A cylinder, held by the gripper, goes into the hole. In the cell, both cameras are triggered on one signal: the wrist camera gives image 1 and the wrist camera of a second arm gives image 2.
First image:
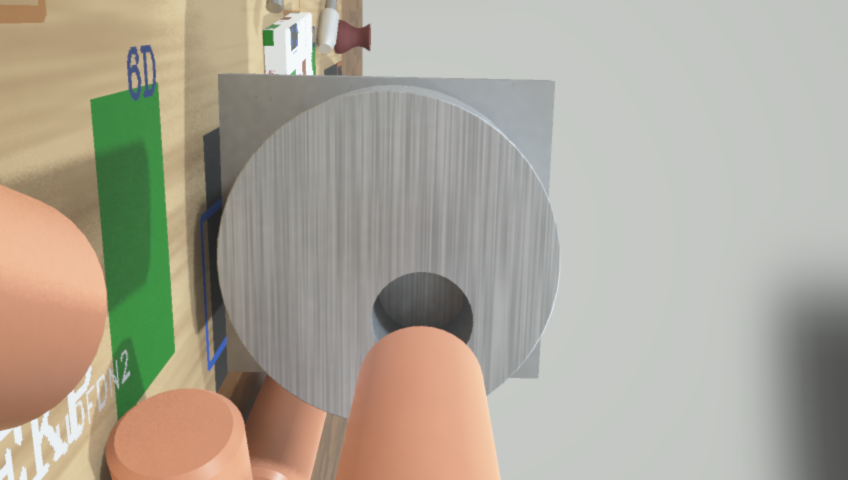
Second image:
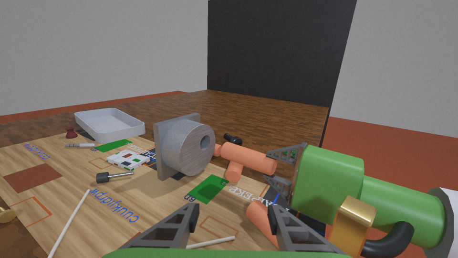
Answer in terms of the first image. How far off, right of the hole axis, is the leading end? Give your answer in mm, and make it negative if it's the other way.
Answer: 0.0
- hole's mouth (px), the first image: [421, 321]
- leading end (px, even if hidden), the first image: [420, 382]
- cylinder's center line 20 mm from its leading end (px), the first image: [419, 422]
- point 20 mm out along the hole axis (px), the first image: [421, 347]
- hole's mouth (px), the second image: [205, 142]
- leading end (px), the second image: [224, 149]
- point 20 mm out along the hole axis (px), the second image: [214, 145]
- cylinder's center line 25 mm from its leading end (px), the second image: [237, 153]
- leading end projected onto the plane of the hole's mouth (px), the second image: [205, 142]
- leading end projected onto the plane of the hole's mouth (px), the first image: [421, 321]
